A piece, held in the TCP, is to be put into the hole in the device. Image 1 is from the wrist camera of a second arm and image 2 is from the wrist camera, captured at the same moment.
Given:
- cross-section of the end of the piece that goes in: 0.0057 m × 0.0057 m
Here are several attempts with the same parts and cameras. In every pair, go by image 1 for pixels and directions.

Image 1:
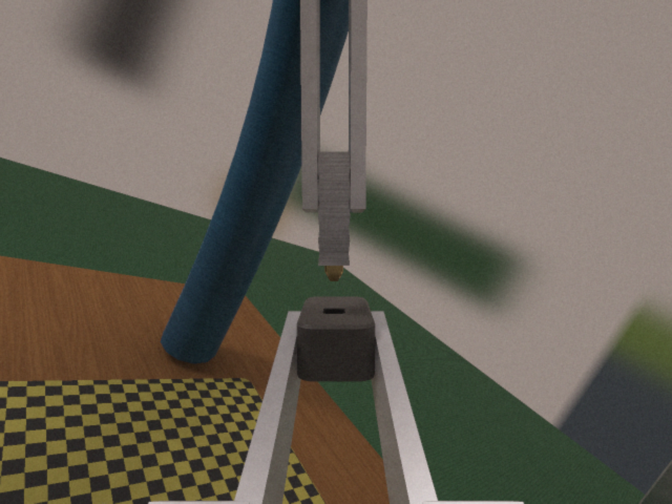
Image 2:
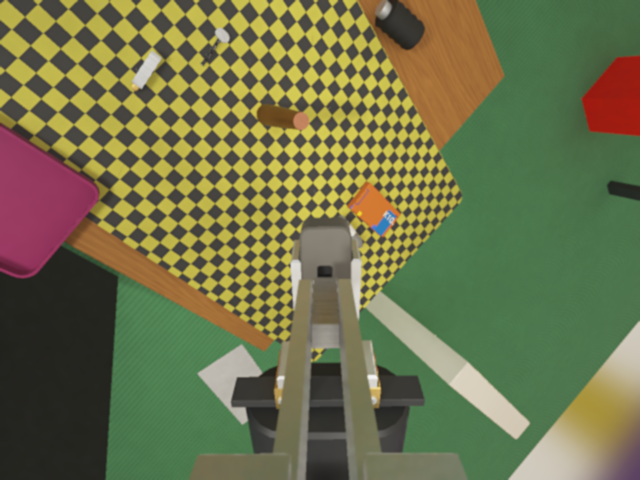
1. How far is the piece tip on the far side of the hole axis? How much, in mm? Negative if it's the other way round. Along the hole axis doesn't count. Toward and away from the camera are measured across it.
0.0

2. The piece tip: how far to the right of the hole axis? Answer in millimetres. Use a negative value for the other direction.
0.0

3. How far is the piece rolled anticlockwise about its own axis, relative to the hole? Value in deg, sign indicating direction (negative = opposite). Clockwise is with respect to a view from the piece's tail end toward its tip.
0
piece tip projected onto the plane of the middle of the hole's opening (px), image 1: [334, 310]
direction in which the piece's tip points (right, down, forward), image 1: [0.00, 0.99, 0.10]

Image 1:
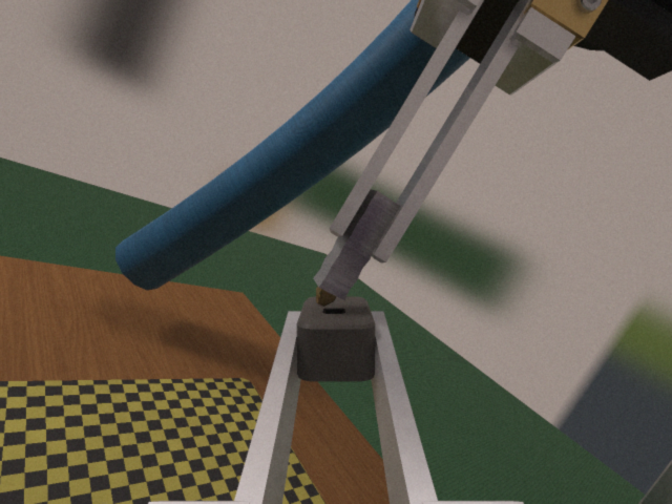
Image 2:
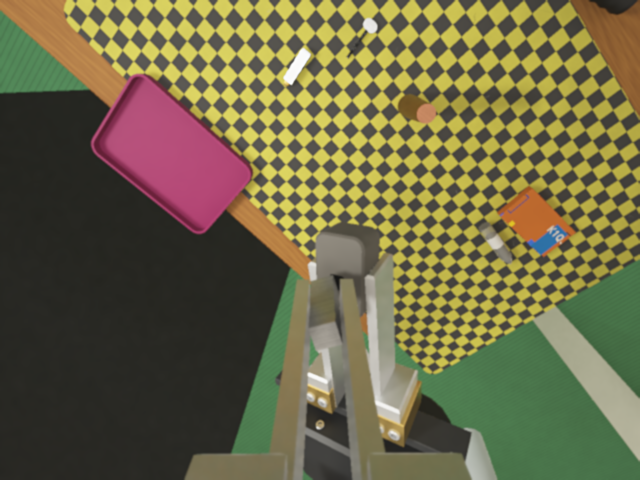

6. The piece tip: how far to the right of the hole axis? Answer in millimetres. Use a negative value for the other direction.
-4.6

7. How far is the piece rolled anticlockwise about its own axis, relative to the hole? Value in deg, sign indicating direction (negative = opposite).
+16
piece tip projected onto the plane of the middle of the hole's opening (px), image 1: [319, 310]
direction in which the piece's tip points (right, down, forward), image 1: [-0.51, 0.85, 0.07]

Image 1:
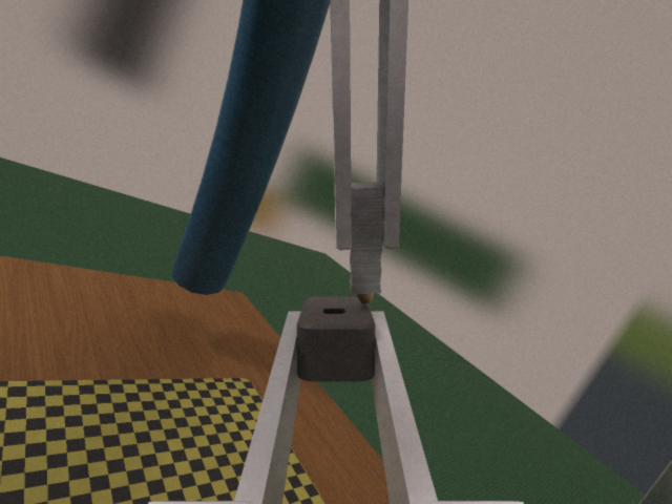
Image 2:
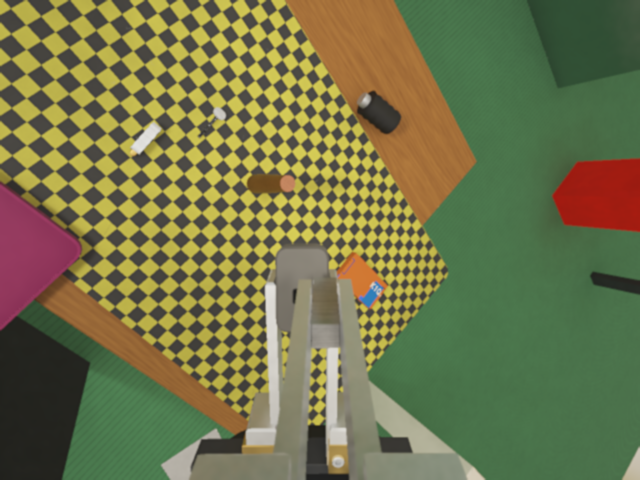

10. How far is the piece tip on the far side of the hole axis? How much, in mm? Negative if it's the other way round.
+6.7

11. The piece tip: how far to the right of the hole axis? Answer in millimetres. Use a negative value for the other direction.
+9.9

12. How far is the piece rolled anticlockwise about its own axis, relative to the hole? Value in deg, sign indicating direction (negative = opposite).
+1
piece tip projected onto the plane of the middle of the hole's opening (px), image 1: [364, 305]
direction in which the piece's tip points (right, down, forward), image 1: [0.02, 0.93, 0.35]

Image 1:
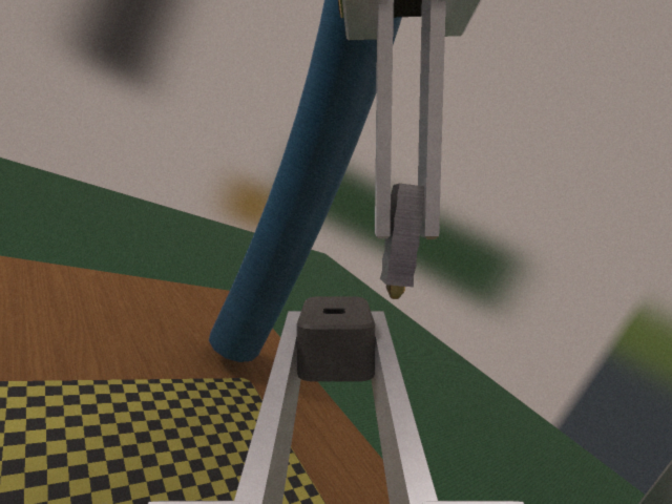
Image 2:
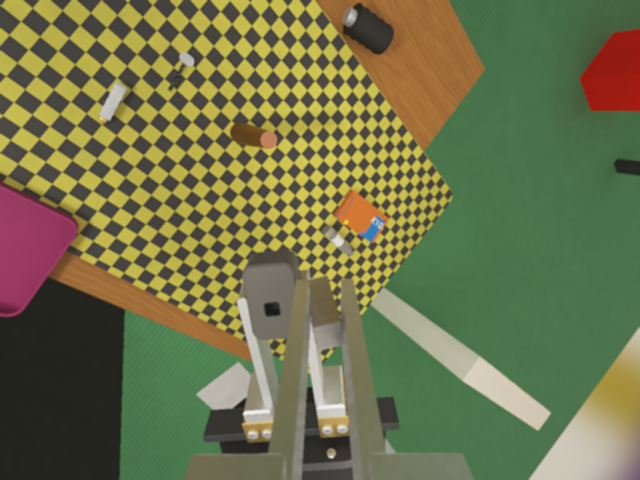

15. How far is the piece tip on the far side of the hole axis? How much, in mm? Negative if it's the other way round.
+13.3

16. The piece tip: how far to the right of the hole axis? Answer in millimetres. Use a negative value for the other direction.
+19.8

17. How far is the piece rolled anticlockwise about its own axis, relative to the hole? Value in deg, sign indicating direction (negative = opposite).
+6
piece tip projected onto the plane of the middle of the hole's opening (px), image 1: [393, 302]
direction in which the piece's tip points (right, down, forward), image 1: [-0.11, 0.99, 0.11]

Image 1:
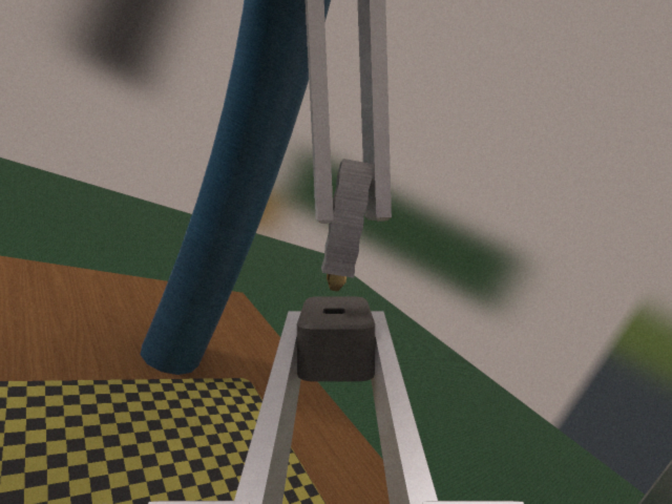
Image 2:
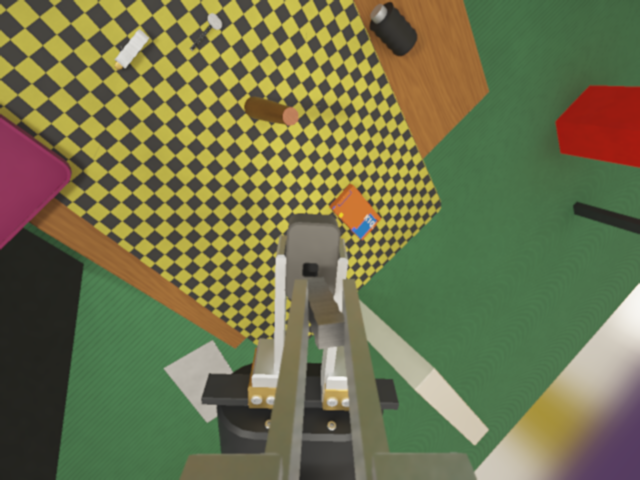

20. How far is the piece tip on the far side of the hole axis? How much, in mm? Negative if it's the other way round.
-2.7

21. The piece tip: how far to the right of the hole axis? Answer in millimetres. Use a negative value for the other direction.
0.0

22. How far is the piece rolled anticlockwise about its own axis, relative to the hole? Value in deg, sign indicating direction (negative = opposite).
+5
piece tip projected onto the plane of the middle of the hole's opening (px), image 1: [334, 313]
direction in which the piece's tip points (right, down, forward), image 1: [-0.17, 0.98, 0.09]

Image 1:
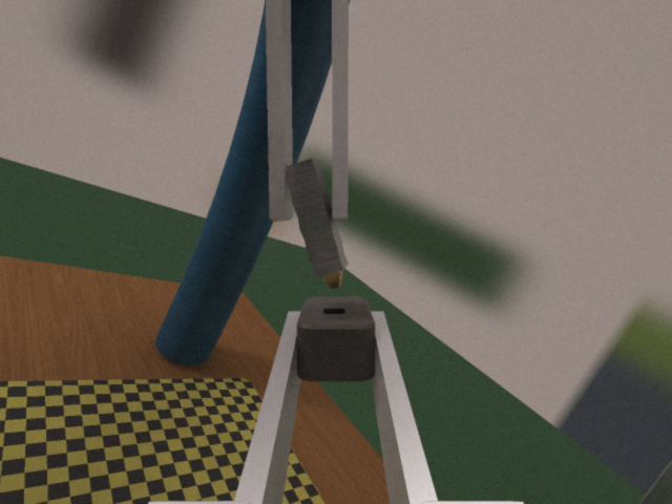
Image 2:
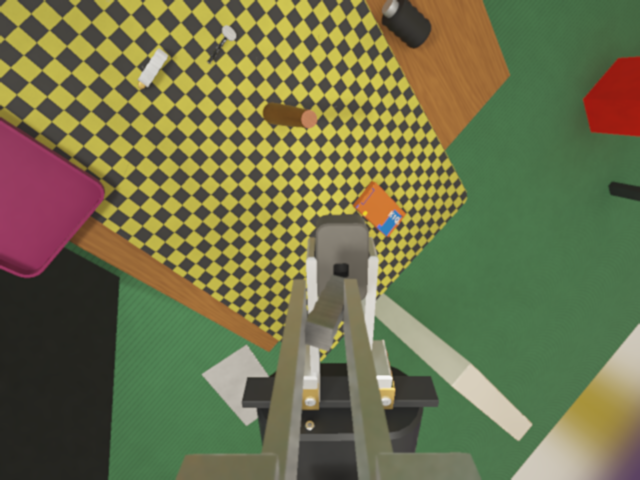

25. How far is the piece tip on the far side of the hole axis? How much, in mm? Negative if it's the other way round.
-1.6

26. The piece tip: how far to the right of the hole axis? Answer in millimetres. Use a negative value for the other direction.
+0.7

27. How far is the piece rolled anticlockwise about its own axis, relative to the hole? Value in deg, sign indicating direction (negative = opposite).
-10
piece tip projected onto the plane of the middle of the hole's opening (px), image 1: [336, 312]
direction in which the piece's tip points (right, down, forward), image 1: [0.27, 0.96, 0.13]
